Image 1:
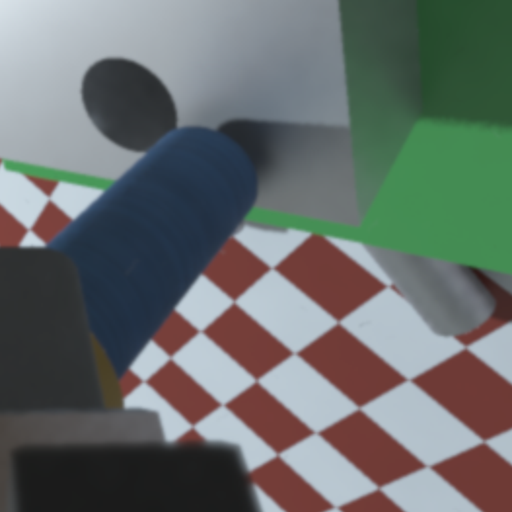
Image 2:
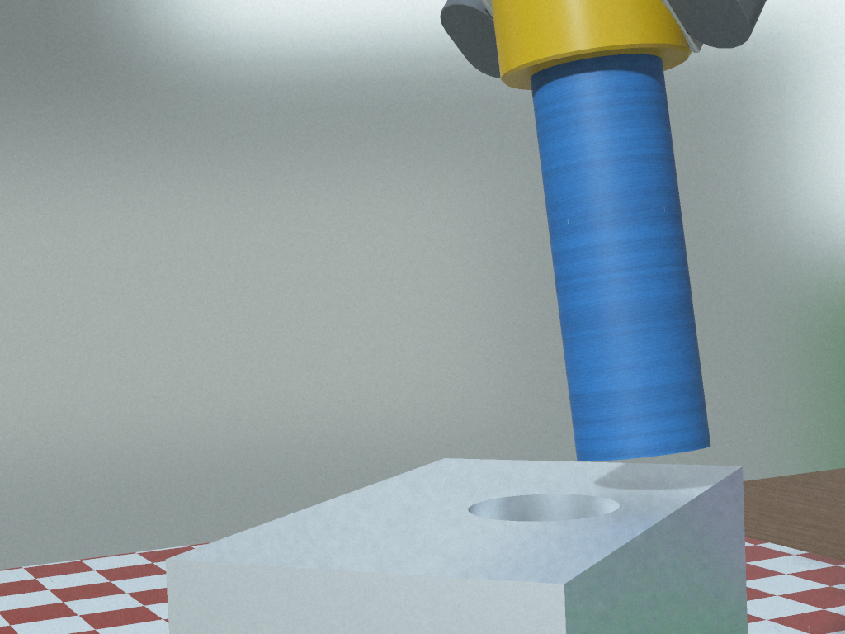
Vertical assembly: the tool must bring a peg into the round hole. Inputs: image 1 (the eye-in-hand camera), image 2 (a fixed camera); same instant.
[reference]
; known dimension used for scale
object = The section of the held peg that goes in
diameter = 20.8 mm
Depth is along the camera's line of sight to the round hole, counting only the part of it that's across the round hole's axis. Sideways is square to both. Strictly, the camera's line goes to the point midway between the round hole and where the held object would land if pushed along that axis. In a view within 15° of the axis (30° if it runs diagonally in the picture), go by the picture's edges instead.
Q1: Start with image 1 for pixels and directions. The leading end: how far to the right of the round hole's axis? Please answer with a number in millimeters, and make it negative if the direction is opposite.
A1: 20.0
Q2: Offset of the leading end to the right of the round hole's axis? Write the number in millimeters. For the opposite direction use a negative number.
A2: 20.0
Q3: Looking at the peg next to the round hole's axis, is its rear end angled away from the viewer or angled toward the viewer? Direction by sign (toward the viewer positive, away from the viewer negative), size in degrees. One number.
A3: 6.4
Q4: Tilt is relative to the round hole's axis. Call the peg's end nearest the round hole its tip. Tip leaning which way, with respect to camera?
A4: Away from the camera.
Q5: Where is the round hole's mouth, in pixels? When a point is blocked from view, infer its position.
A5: (127, 105)
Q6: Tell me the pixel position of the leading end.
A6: (203, 175)
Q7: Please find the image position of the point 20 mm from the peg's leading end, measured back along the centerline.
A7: (157, 225)
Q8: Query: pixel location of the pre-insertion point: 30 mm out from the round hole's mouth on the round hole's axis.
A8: (46, 181)
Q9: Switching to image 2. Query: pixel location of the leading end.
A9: (643, 452)
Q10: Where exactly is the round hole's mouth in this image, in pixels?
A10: (543, 507)
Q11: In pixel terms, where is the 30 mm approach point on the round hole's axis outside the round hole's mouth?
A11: (536, 305)
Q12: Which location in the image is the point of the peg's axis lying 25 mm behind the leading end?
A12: (623, 293)
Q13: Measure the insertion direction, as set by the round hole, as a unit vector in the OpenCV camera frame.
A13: [0.04, 1.00, 0.05]
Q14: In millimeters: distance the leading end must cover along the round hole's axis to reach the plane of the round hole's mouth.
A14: 5.7 mm
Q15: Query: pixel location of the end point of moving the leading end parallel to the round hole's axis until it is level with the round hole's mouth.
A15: (644, 489)
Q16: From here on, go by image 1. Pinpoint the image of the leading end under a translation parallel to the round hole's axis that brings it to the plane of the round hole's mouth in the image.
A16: (216, 160)
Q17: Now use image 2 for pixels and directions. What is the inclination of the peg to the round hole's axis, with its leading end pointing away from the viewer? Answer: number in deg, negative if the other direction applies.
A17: -4.6
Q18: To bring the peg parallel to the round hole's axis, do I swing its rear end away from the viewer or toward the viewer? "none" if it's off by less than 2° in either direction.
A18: toward
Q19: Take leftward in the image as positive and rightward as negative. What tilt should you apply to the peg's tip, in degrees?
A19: 5.0°
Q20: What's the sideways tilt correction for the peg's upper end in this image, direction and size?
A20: Right, 5.0°
